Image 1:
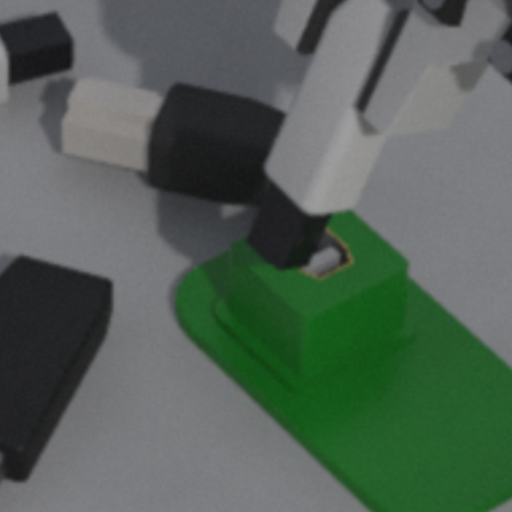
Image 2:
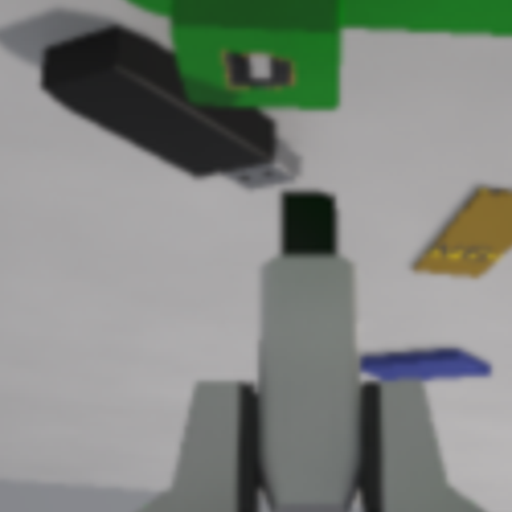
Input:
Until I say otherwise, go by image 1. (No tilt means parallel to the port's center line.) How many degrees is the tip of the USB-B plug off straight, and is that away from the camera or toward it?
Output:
12°, toward the camera
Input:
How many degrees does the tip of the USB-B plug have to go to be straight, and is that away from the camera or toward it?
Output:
12°, away from the camera
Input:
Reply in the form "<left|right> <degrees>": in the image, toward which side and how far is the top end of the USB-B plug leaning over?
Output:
right 18
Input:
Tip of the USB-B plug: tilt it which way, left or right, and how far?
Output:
18° to the right
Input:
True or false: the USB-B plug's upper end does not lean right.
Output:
false
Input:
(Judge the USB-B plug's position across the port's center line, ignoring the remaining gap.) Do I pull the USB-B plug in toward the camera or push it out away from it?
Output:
Push it out away from the camera, 13.5 mm.
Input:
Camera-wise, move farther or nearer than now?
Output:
Farther
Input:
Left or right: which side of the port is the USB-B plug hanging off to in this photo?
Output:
left
